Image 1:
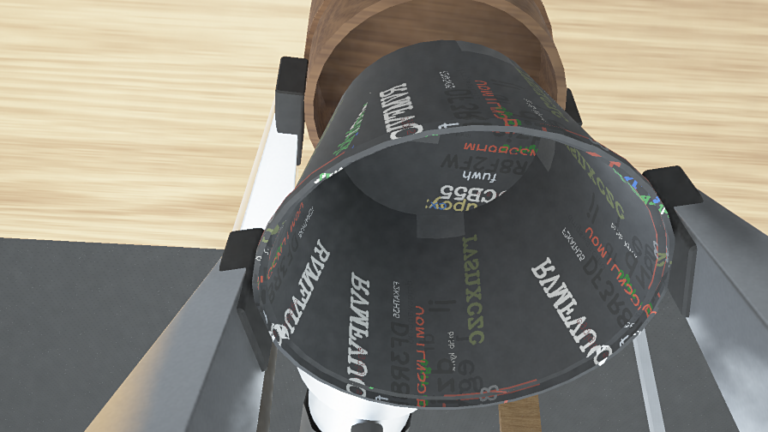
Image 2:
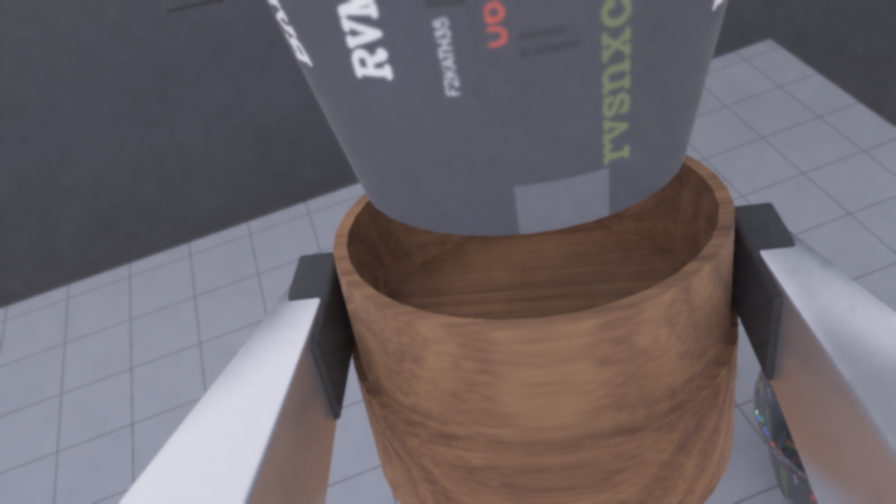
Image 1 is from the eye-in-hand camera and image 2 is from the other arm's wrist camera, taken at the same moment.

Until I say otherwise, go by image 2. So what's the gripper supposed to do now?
It's lined up and straight, so guide it straight in.
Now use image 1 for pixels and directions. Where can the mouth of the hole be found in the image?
[435, 113]
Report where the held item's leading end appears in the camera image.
[438, 137]
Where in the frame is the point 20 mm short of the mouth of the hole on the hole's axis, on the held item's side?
[441, 159]
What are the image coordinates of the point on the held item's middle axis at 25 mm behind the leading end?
[448, 202]
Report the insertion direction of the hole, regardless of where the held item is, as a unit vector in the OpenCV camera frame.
[-0.03, -0.68, 0.74]
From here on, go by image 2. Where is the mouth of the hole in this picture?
[526, 210]
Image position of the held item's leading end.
[520, 155]
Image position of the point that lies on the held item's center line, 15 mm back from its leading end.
[510, 69]
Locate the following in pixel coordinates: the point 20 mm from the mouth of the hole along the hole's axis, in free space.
[514, 103]
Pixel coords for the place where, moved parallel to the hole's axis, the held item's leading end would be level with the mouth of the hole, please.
[526, 210]
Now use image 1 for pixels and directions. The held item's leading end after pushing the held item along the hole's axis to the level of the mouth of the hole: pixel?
[435, 113]
